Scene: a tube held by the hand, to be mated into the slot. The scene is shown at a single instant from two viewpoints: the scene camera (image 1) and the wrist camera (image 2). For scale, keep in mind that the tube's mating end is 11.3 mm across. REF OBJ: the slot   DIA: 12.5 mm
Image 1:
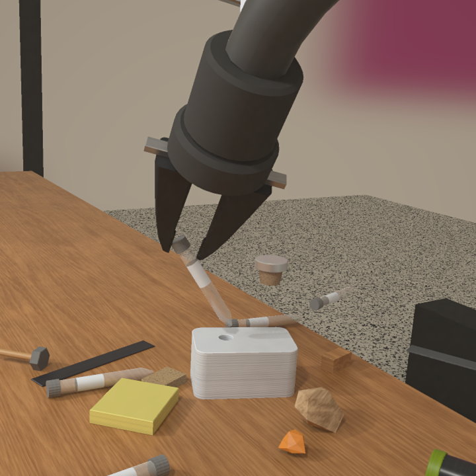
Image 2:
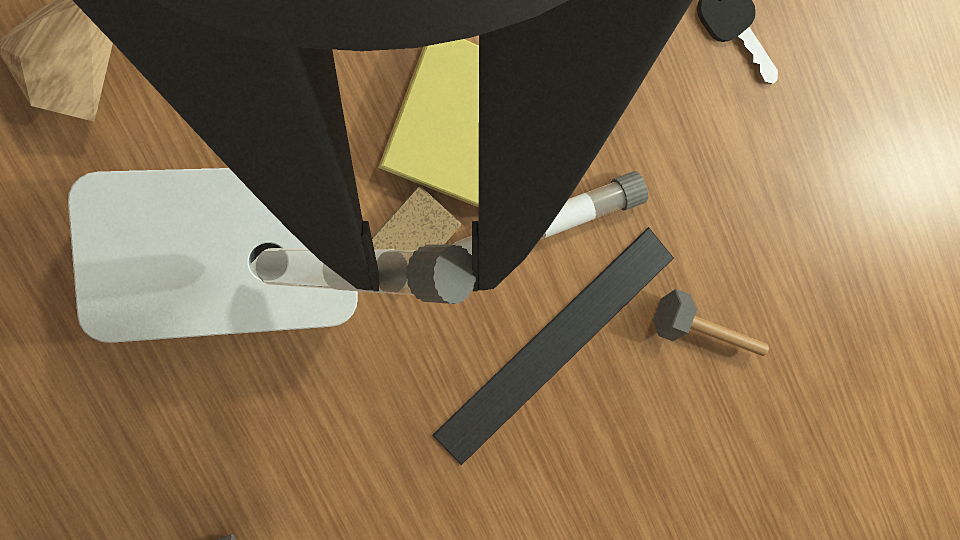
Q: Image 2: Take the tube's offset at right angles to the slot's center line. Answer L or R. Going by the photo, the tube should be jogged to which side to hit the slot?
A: R
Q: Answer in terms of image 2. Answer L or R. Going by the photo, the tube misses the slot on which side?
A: L
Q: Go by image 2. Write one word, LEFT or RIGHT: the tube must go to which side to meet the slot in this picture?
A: RIGHT
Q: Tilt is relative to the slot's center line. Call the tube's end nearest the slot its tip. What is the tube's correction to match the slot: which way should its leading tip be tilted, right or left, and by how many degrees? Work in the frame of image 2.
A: Right, 33 degrees
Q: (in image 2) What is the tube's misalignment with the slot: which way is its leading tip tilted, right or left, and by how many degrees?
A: Left, 33 degrees
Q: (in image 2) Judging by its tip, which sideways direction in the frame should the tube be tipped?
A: Right
